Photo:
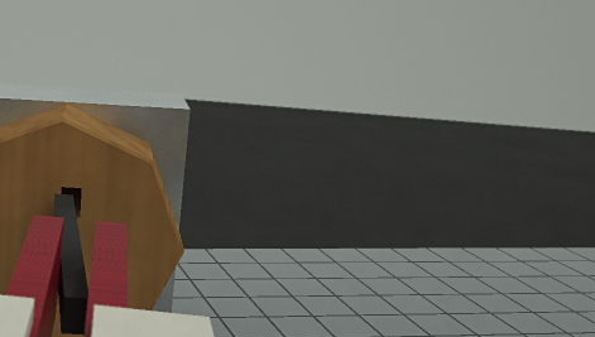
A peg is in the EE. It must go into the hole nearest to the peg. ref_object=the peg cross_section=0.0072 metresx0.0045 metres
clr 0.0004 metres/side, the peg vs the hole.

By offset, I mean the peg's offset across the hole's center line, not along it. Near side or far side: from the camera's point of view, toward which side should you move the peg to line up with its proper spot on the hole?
Near side

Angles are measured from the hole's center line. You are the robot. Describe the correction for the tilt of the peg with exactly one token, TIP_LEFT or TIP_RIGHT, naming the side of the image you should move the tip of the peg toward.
TIP_RIGHT

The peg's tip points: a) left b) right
a

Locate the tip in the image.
(63, 208)

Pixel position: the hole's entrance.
(70, 202)

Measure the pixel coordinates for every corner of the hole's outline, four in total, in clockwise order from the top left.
(61, 186), (81, 188), (80, 217), (59, 216)

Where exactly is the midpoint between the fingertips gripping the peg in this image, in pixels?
(75, 267)

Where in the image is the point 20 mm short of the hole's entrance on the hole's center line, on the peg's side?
(67, 226)

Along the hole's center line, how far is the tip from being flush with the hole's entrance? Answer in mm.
2.0 mm

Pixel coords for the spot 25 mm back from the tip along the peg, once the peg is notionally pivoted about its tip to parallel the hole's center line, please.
(57, 240)

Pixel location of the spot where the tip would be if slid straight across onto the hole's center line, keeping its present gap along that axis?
(70, 204)

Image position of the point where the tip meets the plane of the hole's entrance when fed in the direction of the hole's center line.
(63, 205)
